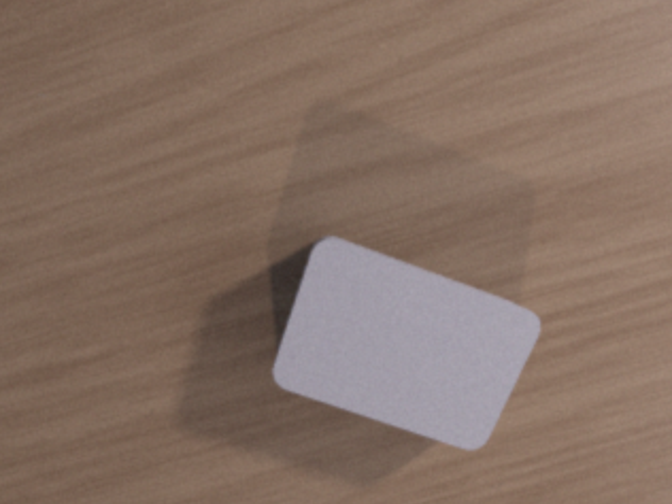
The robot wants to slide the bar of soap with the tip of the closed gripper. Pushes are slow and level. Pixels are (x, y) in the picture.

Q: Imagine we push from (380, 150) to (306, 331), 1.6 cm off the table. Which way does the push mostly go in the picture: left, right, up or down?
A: down

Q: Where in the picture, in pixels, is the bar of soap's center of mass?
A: (400, 343)

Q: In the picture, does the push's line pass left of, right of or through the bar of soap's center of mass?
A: Left of it

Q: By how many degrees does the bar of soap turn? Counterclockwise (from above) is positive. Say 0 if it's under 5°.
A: 37
